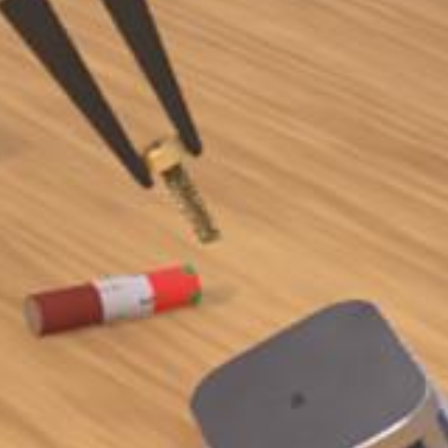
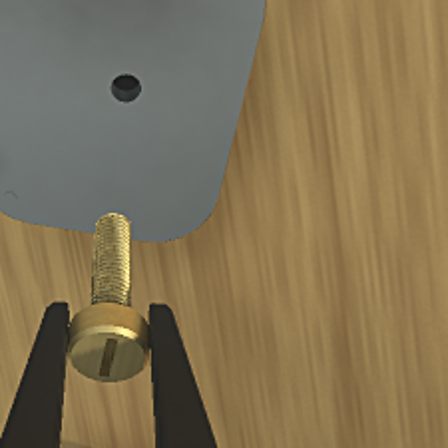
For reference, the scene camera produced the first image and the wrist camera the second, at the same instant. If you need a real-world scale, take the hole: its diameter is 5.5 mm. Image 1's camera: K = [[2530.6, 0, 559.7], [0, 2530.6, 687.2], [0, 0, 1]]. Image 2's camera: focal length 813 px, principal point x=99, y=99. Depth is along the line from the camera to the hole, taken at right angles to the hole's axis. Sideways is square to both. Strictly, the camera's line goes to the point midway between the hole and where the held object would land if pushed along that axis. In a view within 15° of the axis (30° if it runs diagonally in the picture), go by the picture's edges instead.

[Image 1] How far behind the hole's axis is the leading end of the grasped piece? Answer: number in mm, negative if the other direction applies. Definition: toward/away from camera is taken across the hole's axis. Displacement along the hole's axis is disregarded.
5
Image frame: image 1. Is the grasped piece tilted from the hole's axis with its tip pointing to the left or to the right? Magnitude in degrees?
1 deg right
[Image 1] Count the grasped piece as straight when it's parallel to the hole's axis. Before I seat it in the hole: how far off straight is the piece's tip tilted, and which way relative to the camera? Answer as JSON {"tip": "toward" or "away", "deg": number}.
{"tip": "toward", "deg": 9}
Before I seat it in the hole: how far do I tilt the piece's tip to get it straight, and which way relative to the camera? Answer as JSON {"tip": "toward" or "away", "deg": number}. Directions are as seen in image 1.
{"tip": "away", "deg": 9}
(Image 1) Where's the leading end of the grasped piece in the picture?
x=212, y=241
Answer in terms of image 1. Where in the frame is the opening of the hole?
x=297, y=400
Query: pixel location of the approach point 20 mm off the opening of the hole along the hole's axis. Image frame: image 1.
x=255, y=325
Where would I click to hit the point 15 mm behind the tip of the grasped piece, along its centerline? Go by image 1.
x=175, y=177
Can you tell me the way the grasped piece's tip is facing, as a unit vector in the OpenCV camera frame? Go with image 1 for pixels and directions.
[0.43, 0.77, 0.48]
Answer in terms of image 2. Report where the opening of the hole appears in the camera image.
x=125, y=88
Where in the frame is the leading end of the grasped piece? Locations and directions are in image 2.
x=113, y=226
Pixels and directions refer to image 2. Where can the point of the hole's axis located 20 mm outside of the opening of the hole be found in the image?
x=125, y=137
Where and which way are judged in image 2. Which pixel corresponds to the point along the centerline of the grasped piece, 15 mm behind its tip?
x=110, y=308
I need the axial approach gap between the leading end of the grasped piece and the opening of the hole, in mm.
39
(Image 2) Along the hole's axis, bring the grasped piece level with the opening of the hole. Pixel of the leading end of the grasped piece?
x=117, y=110
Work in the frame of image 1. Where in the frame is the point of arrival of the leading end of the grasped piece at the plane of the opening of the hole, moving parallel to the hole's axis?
x=295, y=389
